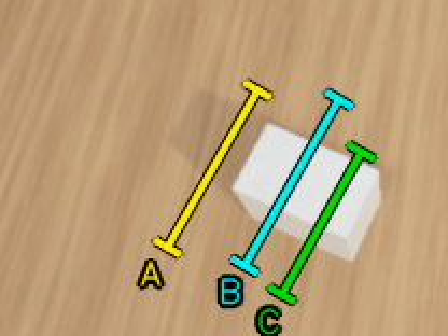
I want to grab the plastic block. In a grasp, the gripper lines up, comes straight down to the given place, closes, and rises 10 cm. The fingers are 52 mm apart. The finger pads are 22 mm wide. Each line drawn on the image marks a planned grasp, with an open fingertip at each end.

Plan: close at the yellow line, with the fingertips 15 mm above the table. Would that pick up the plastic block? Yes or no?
No
